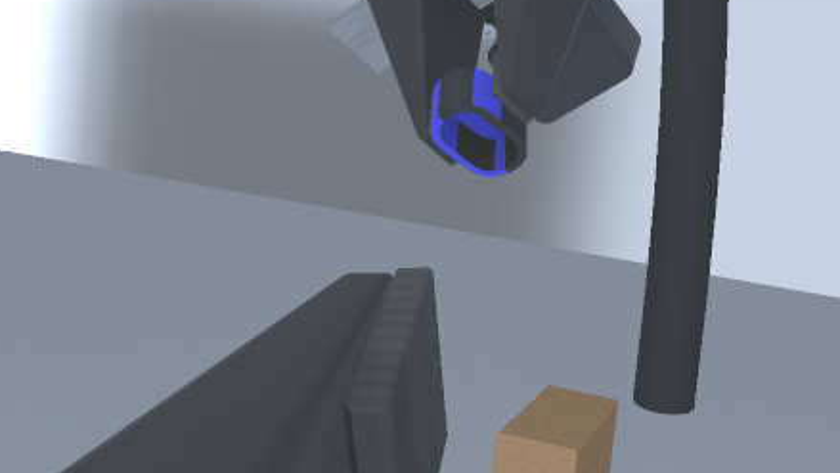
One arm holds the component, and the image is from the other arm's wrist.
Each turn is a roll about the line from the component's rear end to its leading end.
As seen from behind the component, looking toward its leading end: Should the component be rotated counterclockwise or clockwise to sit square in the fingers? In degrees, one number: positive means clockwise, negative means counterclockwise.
-5
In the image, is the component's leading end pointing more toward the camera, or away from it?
Toward
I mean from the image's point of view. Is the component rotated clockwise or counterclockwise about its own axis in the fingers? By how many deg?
5° counterclockwise
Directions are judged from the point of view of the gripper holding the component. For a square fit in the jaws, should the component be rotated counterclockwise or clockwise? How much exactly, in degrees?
5° counterclockwise
